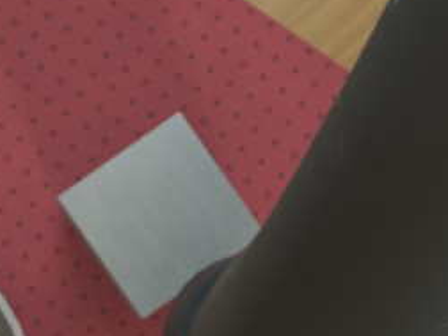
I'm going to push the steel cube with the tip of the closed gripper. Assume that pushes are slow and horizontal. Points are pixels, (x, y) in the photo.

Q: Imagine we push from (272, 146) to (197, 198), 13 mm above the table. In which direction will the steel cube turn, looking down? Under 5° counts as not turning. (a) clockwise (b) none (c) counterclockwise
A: b
